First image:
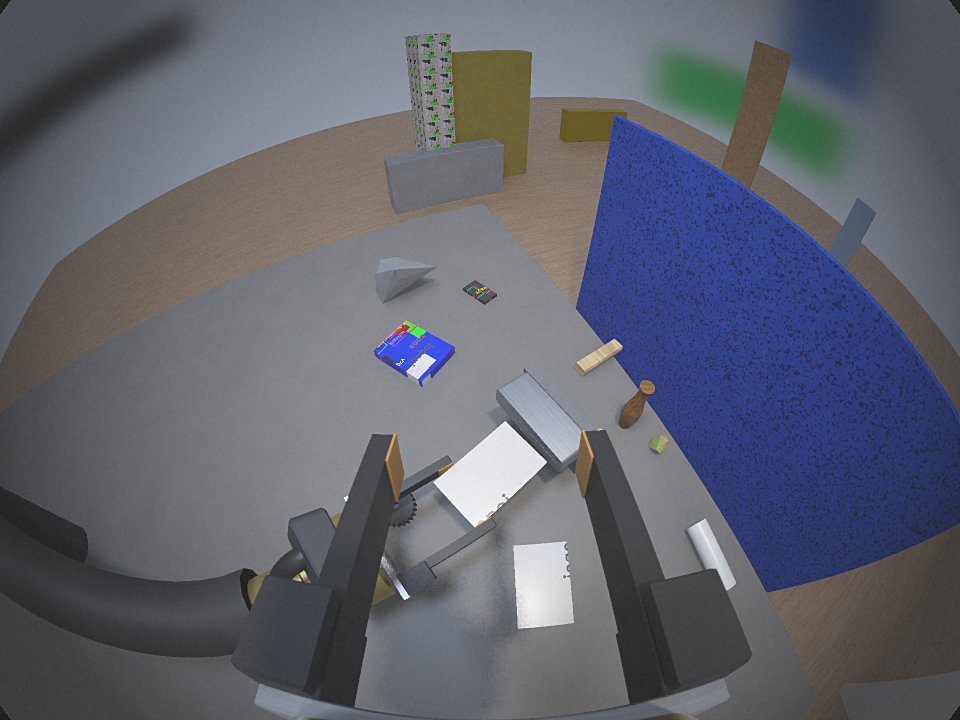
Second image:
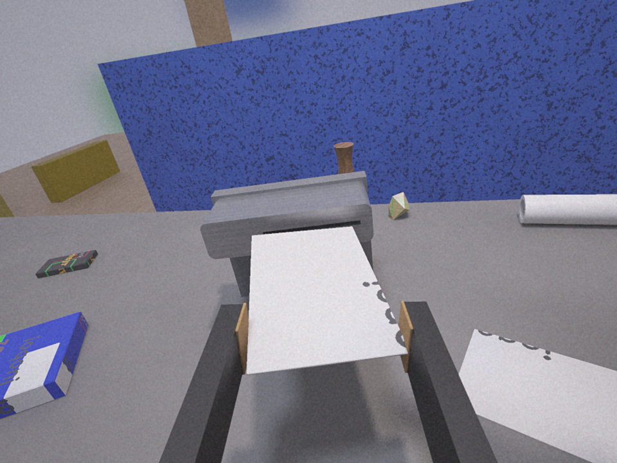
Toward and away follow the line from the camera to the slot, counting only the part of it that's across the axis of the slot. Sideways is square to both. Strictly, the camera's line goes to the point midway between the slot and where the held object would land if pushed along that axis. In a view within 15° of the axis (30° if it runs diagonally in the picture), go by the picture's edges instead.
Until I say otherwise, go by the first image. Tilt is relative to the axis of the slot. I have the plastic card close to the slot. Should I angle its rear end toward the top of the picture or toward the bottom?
Top

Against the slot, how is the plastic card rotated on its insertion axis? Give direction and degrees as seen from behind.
Clockwise 6°

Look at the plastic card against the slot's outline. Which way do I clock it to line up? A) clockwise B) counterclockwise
B

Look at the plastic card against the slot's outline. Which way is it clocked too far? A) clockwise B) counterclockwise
A

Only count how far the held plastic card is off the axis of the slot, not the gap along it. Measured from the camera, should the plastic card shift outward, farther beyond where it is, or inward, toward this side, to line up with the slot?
Outward

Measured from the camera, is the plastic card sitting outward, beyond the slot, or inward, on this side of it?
Inward

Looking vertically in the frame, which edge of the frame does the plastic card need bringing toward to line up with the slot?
The bottom edge

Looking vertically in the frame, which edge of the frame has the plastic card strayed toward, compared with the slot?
The top edge
